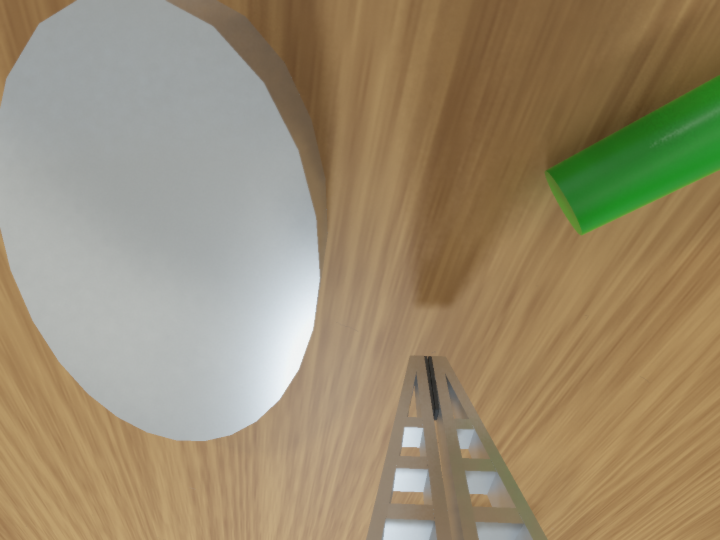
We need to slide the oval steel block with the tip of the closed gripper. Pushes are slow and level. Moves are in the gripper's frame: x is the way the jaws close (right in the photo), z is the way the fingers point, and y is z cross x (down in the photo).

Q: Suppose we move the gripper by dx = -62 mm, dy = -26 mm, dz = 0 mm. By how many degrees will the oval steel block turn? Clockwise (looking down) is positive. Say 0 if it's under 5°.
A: 0

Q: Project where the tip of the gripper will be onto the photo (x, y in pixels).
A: (191, 284)

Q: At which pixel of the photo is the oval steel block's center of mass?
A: (183, 276)
